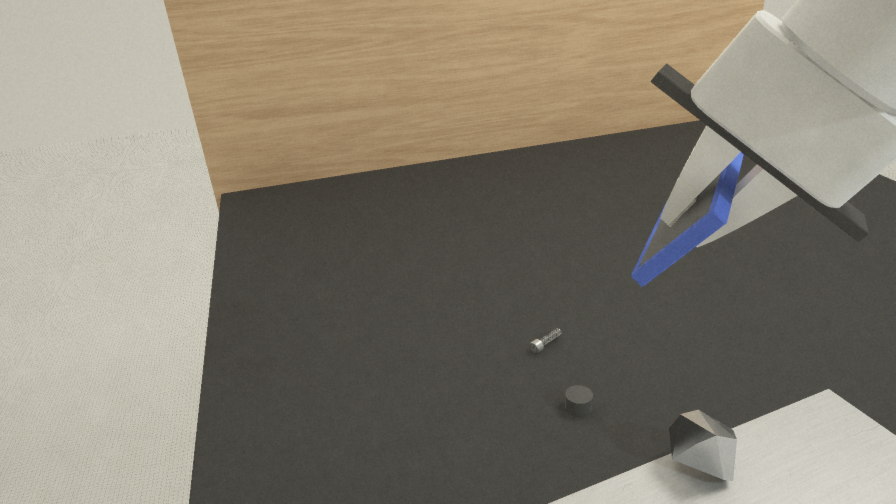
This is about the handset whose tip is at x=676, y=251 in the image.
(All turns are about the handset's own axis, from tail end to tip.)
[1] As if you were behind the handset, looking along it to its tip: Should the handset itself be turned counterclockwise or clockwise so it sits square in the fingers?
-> clockwise
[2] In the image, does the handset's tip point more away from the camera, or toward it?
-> toward
